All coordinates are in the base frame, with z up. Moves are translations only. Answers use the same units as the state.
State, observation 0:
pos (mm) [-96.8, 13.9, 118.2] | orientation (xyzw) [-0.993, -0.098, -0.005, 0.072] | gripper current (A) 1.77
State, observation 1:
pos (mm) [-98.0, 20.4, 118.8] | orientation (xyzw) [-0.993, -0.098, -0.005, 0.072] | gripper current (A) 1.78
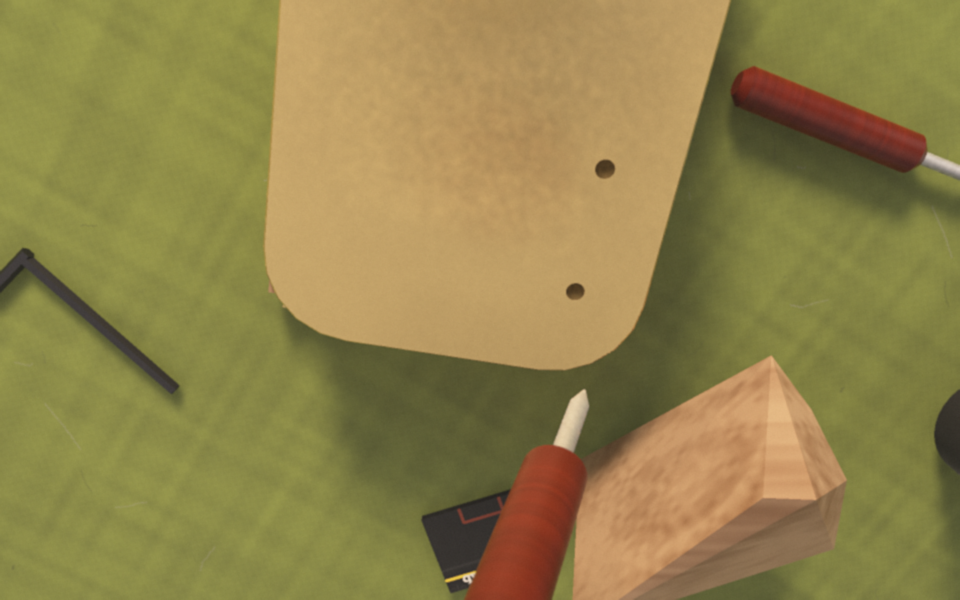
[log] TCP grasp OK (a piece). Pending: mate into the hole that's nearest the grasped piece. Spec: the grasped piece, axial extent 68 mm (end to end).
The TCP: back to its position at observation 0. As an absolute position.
[-96.8, 13.9, 118.2]

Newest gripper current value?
1.78 A
